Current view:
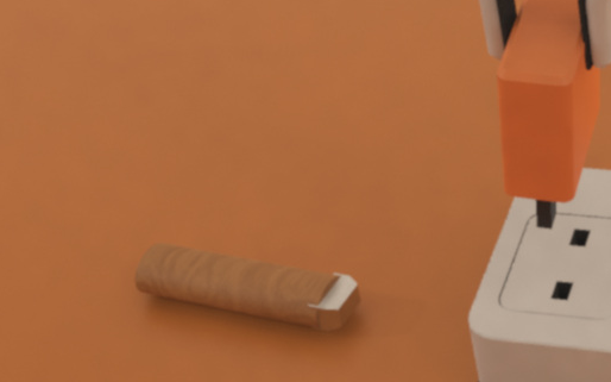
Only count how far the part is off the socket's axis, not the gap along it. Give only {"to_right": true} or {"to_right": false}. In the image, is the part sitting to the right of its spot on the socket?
{"to_right": false}

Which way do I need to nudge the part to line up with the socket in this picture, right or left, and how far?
Right, 2.3 mm

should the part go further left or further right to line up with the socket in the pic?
further right

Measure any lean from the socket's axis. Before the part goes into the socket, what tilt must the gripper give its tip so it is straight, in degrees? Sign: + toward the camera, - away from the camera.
+3°

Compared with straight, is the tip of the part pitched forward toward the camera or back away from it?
The tip is pitched back away from the camera.

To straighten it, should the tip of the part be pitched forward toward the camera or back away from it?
The tip should be pitched forward toward the camera.

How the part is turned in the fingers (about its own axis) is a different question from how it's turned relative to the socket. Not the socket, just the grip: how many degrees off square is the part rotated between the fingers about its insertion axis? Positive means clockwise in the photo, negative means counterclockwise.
-6°

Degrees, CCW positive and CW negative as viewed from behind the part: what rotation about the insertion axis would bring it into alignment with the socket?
-2°

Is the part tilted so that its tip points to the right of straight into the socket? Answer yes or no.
no

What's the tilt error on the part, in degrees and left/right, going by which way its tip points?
4° left

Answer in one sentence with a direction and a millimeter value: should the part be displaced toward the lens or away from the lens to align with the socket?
It should be displaced 5.7 mm toward the lens.
